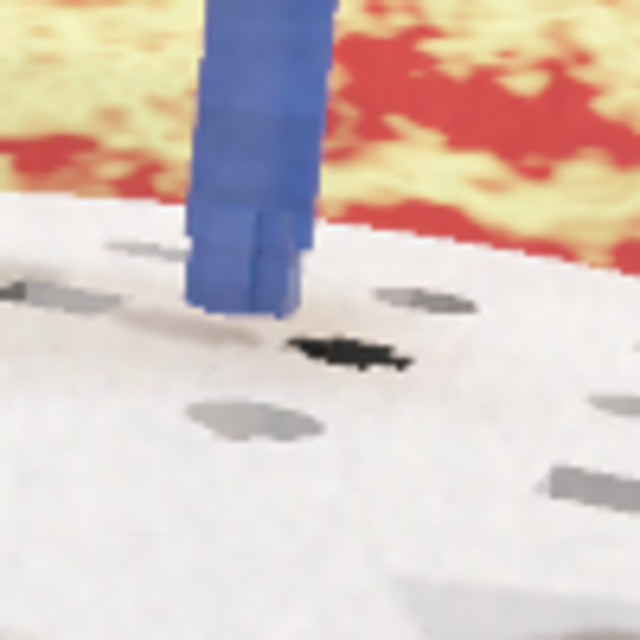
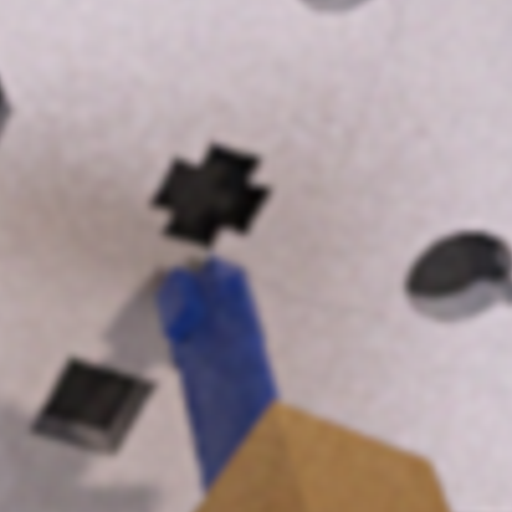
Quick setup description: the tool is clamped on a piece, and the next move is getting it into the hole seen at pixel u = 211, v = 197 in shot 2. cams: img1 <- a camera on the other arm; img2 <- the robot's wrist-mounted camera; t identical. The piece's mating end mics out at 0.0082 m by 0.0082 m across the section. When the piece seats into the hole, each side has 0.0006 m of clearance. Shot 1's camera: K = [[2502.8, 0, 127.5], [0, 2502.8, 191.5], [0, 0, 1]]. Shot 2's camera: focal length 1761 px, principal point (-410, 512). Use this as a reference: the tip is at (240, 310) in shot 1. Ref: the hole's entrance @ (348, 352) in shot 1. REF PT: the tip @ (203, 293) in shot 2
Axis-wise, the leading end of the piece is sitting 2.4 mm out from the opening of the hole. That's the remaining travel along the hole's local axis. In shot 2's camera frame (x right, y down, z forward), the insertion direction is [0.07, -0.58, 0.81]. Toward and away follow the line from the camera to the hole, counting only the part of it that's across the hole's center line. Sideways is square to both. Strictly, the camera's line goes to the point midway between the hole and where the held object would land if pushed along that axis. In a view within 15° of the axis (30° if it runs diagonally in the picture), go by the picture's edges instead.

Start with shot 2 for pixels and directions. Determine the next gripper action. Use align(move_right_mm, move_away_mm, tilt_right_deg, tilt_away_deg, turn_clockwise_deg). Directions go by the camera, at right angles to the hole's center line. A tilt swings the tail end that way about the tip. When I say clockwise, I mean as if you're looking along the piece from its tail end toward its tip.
align(4.0, -7.7, 5, 1, -2)
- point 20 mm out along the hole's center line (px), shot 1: (383, 96)
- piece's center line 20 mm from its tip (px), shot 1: (266, 50)
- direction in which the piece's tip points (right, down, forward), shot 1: [-0.10, 0.99, 0.09]
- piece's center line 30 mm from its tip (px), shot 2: (249, 481)
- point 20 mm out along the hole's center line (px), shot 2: (262, 303)
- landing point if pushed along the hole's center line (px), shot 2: (198, 281)
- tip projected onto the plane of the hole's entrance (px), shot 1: (236, 340)
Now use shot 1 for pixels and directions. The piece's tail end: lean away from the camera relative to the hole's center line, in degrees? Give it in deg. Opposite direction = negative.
5
